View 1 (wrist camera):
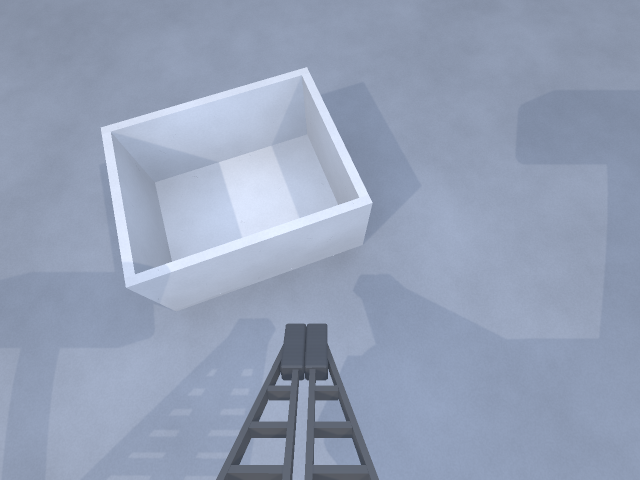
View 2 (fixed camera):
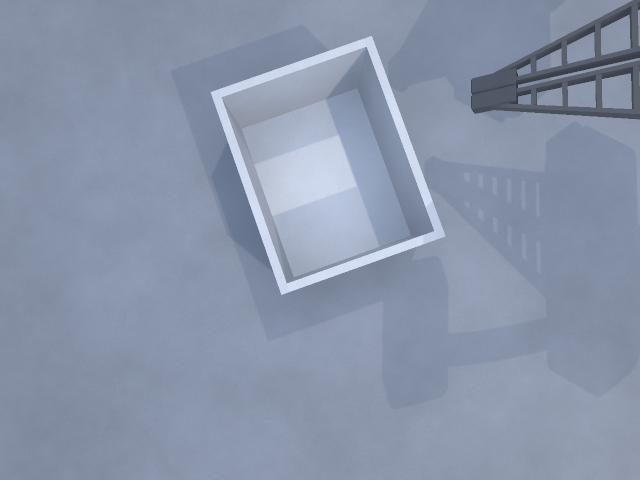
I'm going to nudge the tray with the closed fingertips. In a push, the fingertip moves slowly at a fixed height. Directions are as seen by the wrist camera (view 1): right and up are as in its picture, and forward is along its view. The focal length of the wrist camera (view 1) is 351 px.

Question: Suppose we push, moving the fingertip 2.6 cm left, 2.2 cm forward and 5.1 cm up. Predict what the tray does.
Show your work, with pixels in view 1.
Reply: The push goes from (306, 329) to (246, 195).
In view 1, it goes mostly up.
The center of mass is at (243, 195). Projected to the push's height, it's at (231, 169).
The push's line passes through the center of mass.
Pushing up, through the center of mass, slides it with almost no turn.
Answer: It slides along with almost no turn.

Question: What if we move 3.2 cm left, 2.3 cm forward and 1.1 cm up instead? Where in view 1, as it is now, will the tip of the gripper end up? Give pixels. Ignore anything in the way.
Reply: (234, 290)

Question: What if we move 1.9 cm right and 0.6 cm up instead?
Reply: (358, 313)

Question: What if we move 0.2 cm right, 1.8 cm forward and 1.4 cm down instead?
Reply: (314, 353)

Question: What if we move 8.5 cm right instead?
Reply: (542, 329)

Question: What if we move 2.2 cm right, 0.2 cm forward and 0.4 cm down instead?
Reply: (367, 338)

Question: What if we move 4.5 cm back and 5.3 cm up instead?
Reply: (299, 154)

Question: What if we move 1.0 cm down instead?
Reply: (306, 356)

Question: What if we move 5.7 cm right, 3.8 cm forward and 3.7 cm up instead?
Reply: (430, 229)
